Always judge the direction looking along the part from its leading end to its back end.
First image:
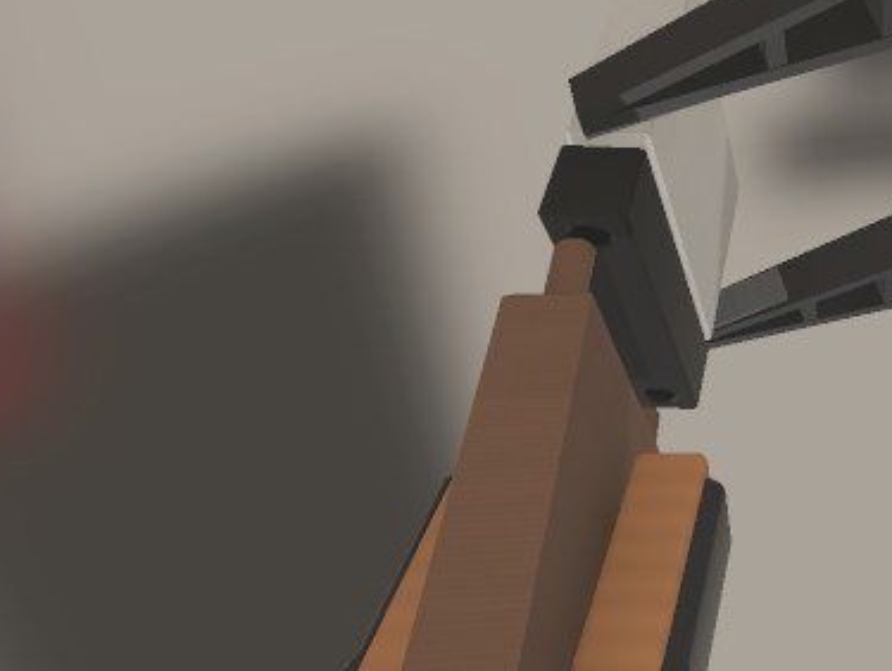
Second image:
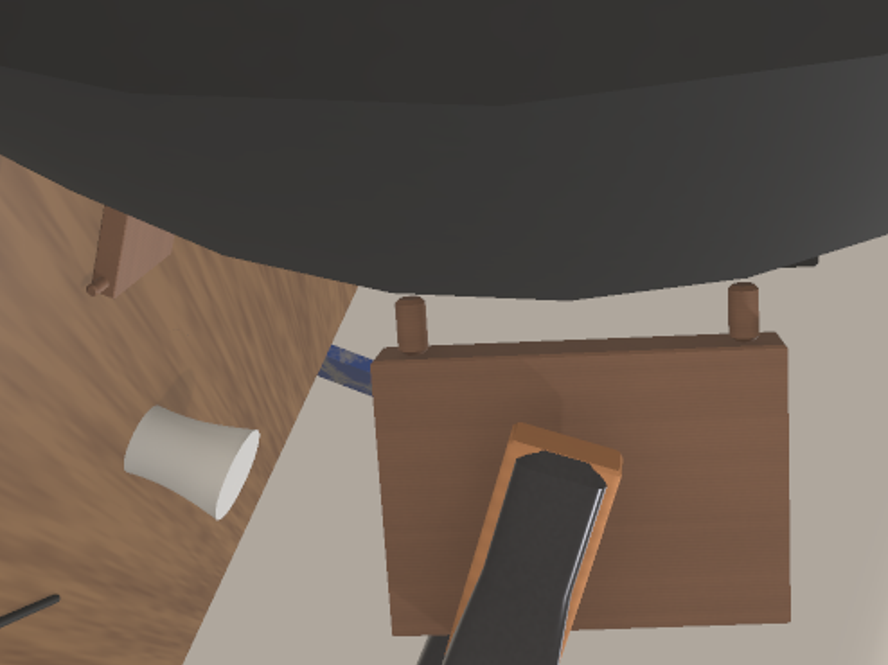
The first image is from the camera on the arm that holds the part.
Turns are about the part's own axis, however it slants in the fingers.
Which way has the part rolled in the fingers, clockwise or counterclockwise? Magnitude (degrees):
counterclockwise, 2°
